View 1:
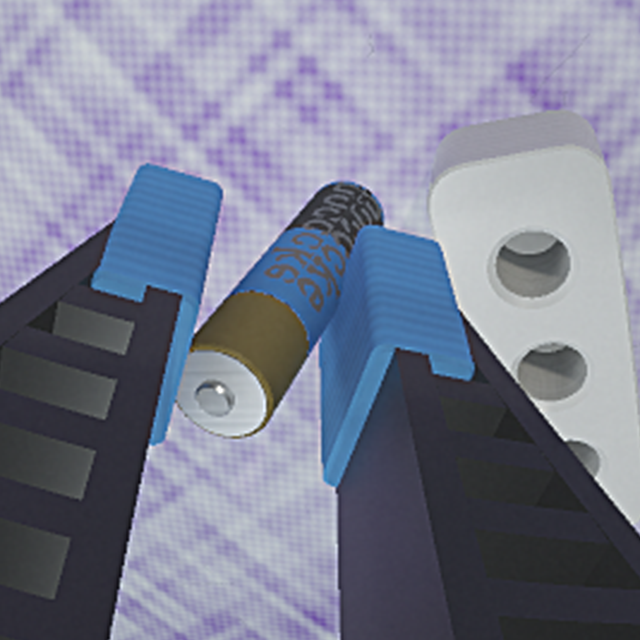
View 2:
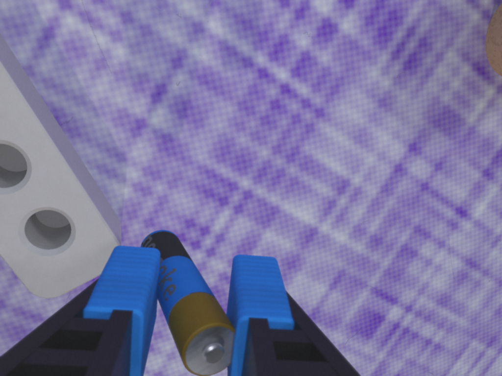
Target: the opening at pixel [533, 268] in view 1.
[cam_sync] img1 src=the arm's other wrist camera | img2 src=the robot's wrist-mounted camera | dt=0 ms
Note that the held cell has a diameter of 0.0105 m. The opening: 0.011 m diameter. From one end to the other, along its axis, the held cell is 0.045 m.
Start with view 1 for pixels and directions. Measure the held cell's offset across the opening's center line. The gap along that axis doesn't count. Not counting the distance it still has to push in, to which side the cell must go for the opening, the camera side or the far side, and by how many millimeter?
To the far side, 8.0 mm.
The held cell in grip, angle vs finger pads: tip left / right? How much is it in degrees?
18° right
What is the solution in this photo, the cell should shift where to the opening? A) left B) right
B
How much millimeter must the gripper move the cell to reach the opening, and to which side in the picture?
26.5 mm to the right
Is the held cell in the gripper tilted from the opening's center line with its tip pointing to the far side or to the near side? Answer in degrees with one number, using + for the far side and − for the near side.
0
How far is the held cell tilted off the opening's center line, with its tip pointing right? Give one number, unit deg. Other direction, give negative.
7
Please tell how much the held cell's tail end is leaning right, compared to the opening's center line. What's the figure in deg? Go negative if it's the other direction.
-7
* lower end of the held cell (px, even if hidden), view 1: x=347, y=216
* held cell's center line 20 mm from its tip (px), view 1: x=300, y=281
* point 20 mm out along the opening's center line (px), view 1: x=539, y=341
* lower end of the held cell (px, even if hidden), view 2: x=160, y=248
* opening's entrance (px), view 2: x=47, y=231
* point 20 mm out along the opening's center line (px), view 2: x=33, y=269
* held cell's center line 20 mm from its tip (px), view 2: x=178, y=284
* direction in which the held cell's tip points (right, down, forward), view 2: [-0.38, -0.28, 0.88]
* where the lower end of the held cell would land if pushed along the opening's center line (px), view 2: x=158, y=237
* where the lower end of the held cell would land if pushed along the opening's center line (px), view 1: x=355, y=196
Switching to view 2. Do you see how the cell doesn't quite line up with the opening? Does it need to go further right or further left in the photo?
It needs to go further left.
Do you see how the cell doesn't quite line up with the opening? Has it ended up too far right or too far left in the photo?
It's ended up too far right.
